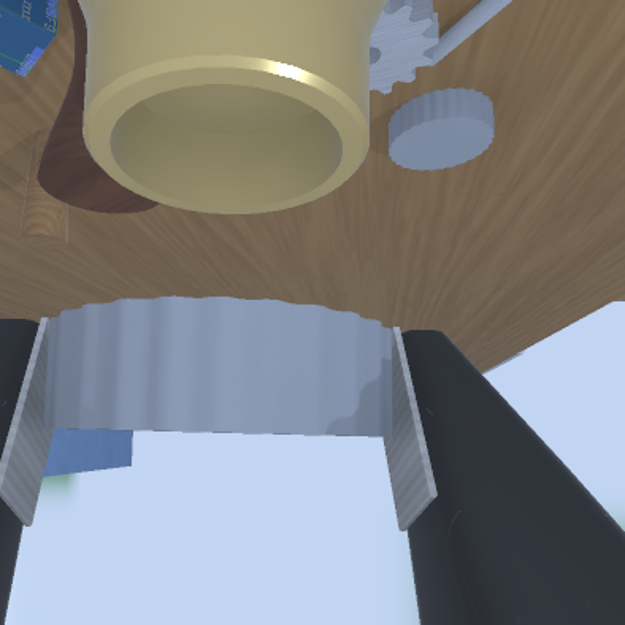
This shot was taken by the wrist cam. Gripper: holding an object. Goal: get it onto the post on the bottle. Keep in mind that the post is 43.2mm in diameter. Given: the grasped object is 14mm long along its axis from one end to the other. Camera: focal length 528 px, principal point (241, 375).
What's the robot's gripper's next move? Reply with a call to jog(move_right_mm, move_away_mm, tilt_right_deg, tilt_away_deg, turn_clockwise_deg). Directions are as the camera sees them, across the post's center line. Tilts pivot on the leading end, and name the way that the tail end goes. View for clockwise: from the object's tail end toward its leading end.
jog(0.0, -0.4, 0, 0, 0)
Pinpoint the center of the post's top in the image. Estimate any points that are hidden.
(227, 159)
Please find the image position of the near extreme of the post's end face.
(229, 67)
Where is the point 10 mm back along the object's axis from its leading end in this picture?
(220, 405)
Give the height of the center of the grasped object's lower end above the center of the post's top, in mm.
28.2
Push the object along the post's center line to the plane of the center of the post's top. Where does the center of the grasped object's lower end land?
(226, 160)
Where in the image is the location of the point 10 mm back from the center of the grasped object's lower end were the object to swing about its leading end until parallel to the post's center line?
(221, 405)
